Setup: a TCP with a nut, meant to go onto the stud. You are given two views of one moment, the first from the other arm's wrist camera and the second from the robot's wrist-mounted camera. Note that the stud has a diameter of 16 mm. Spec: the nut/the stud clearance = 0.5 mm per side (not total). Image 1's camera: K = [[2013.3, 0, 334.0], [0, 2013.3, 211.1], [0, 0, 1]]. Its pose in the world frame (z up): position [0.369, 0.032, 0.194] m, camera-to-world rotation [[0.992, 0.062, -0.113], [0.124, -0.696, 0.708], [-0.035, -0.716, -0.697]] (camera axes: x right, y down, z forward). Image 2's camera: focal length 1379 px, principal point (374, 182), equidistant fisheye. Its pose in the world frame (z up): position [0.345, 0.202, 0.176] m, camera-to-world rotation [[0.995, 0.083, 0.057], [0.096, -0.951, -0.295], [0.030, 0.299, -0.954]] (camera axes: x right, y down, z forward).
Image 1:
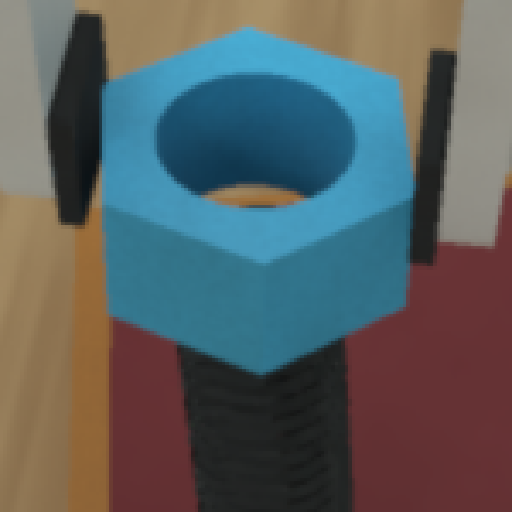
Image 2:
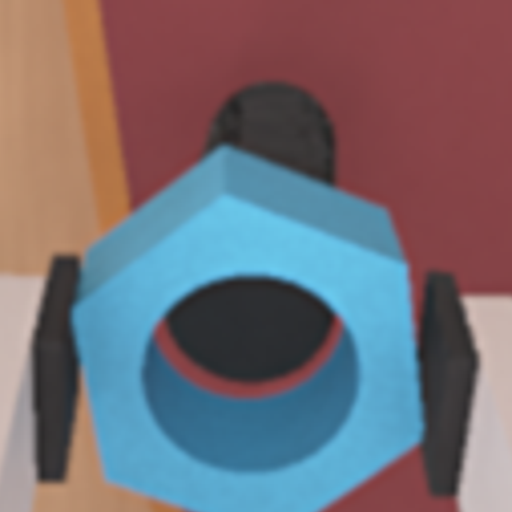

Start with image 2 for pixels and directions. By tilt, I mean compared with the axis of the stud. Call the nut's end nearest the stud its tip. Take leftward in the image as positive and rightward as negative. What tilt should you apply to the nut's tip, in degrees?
-4.3°
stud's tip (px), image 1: (254, 261)
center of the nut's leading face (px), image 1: (253, 251)
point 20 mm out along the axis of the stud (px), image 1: (238, 91)
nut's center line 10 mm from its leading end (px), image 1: (255, 169)
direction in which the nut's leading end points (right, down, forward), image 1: [-0.04, 0.72, 0.70]
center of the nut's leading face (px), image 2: (247, 309)
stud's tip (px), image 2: (248, 306)
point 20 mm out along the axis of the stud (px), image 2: (233, 410)
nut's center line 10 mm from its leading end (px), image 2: (250, 357)
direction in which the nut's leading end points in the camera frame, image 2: [-0.11, -0.30, 0.95]
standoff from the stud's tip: 1.1 mm
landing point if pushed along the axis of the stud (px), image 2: (248, 304)
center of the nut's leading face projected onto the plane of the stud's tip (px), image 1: (254, 260)

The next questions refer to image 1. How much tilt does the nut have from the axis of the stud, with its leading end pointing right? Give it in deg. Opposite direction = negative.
-4.4
